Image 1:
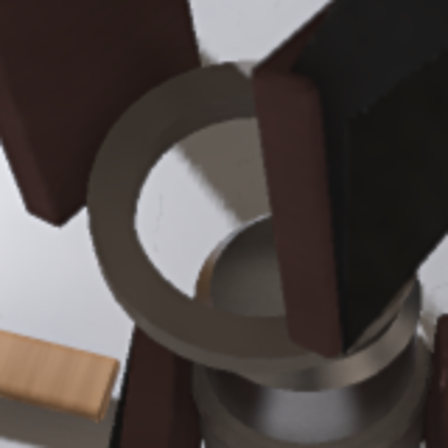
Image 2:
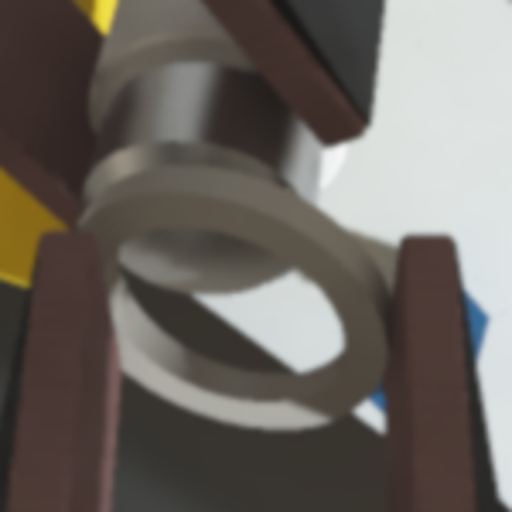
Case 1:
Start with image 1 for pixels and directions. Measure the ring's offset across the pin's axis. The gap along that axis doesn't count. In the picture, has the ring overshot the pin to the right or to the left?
It has overshot to the left.
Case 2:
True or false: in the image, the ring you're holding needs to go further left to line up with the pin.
False
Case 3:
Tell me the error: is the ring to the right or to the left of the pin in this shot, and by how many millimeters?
To the left, 4.5 millimeters
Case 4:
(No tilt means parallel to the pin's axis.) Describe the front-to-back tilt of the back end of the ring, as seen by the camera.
Leaning toward the camera
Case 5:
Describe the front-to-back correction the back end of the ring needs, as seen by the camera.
Leaning away from the camera
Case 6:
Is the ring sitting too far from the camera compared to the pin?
Yes
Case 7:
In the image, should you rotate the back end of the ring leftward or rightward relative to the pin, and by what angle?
Leftward, 4.5°
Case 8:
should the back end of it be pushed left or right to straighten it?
left
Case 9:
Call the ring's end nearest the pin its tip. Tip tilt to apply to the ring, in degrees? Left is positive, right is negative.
-4.5°
